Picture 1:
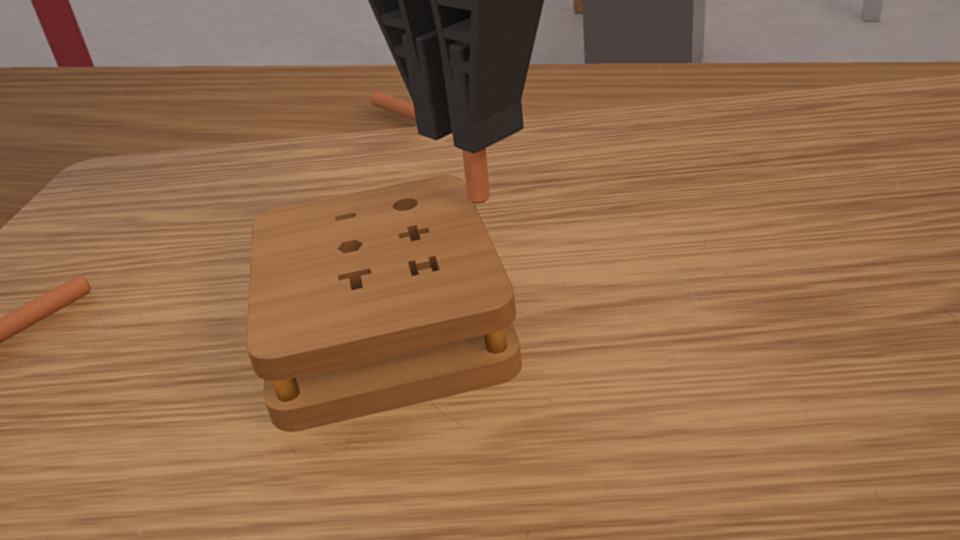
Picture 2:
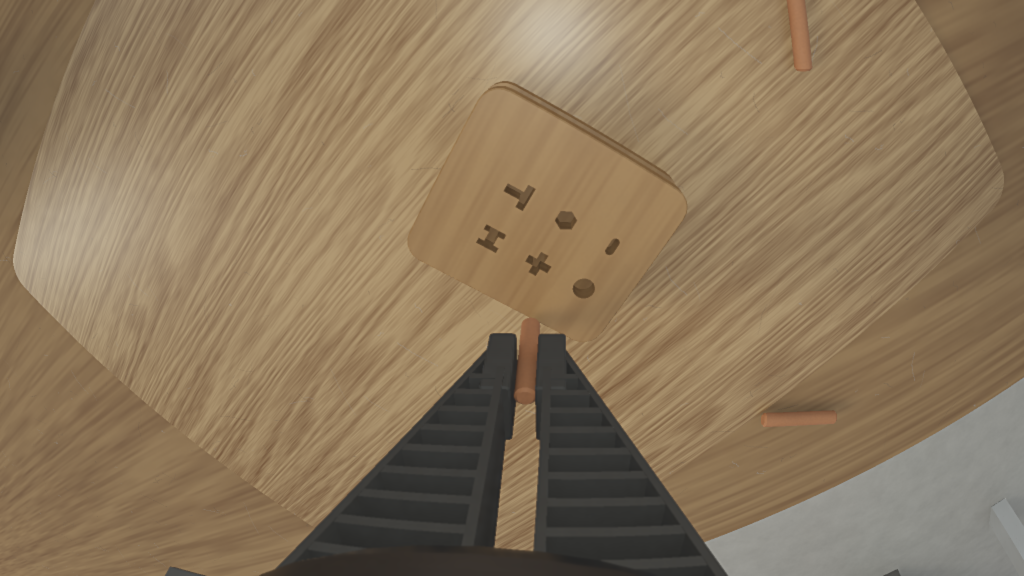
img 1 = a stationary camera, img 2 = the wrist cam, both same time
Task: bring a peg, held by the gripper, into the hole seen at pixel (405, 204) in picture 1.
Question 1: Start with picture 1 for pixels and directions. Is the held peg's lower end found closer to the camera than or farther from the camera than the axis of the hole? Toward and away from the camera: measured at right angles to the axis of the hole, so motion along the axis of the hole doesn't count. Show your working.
Picture 1: tip at (478, 199), hole at (405, 204)
Picture 2: tip at (530, 324), hole at (583, 288)
Let g be the gap along the axis, d the offset away from picture 1's camera, and s the offset to the right in picture 1
s ≈ 19.2 mm
In picture 1 it looks -2.1 mm out along the axis: 0.89 g + 0.46 d - 0.02 s = -2.1
In picture 2 it looks -17.5 mm across the axis (right is positive): 0.73 d - 0.68 s = -17.5
Solving: g = 1.2 mm, d = -6.1 mm
Final answer: Closer
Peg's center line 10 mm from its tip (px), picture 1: (475, 164)
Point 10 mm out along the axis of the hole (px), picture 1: (398, 170)
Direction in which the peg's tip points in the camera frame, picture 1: [0.08, 0.85, 0.52]
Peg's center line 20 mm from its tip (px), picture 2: (528, 362)
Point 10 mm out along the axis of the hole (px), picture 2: (585, 304)
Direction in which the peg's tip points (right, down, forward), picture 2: [0.07, -0.49, 0.87]
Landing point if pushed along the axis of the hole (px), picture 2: (531, 322)
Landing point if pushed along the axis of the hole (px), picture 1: (479, 203)
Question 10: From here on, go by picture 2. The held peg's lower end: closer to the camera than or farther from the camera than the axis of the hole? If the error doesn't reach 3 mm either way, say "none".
Farther
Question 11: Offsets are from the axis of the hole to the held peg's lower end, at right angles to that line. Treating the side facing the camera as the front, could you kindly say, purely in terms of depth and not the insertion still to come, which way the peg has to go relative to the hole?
Toward the front
